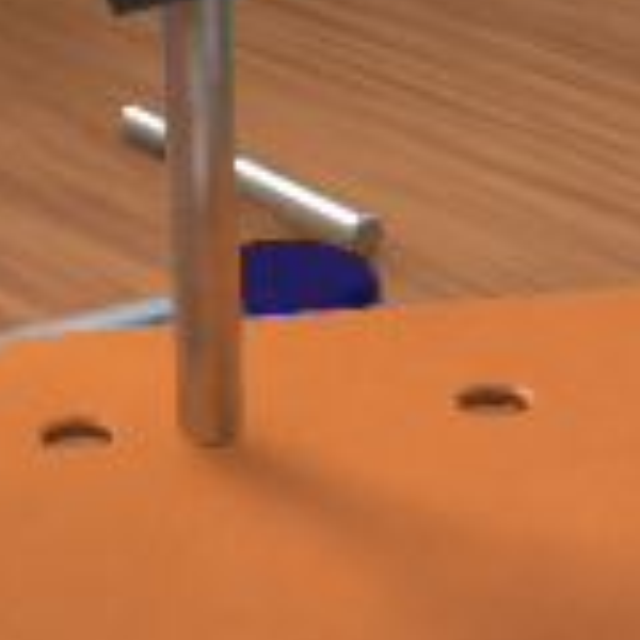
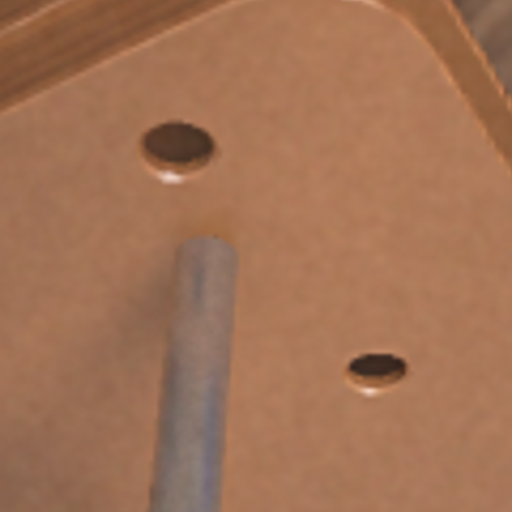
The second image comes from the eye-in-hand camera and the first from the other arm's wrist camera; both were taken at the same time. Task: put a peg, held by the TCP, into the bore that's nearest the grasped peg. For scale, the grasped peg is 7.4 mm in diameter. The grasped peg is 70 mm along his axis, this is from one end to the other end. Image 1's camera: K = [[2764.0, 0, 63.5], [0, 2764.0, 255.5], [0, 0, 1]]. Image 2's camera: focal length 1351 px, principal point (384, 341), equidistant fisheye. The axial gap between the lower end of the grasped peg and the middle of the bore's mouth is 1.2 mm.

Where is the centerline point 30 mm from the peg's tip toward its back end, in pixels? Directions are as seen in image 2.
(187, 481)
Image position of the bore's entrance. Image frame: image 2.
(177, 152)
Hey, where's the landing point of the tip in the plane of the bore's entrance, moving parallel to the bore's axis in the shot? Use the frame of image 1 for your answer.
(211, 442)
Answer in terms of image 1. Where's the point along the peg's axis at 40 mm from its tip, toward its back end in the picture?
(198, 83)
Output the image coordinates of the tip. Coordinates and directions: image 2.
(207, 253)
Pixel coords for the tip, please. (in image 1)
(211, 432)
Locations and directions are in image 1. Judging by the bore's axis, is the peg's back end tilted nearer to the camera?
yes
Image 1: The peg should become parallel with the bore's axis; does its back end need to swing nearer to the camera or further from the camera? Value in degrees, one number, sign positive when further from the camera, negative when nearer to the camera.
3
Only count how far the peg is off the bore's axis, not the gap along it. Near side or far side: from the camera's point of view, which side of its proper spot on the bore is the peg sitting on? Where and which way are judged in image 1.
Near side
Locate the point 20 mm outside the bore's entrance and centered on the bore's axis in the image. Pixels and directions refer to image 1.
(67, 263)
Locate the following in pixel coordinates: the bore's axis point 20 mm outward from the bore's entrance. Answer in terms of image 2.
(167, 298)
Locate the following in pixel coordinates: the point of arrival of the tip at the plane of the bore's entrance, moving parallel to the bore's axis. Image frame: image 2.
(207, 245)
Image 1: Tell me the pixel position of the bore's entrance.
(77, 433)
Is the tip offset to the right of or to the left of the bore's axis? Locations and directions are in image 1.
right
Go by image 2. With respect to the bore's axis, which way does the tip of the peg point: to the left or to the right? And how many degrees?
right, 2°
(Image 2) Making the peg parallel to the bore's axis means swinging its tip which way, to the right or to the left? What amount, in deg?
left, 2°
